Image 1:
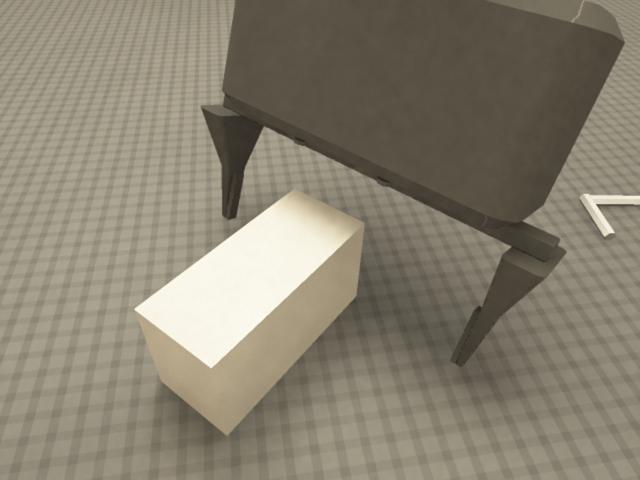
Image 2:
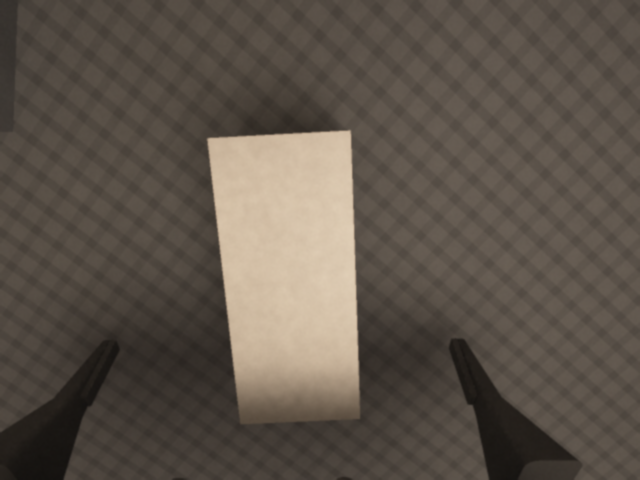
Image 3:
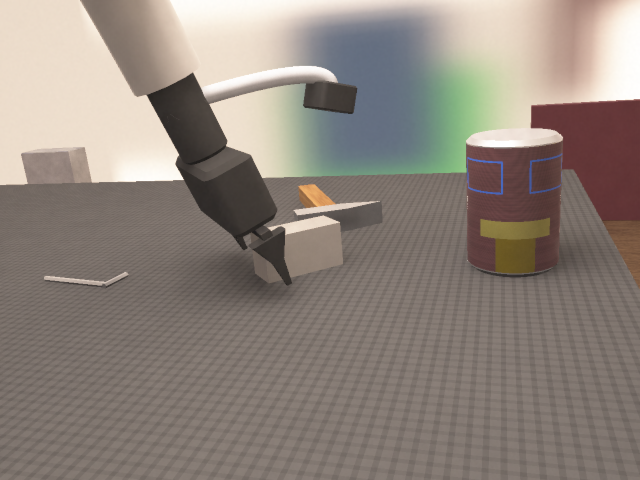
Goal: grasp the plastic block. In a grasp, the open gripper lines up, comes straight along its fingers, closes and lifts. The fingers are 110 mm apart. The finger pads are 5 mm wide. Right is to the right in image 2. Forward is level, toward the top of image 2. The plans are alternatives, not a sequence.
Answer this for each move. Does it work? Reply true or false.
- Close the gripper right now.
true
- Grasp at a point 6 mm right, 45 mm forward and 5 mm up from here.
true
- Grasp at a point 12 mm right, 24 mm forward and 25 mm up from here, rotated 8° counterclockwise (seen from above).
true
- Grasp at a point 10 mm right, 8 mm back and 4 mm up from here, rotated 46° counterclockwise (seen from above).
false
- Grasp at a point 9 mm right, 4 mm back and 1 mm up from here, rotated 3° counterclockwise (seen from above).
true
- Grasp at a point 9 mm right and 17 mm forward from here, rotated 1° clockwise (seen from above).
true
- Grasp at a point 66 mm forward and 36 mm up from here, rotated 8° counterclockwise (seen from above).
false
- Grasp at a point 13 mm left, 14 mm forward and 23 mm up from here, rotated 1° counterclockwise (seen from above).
true
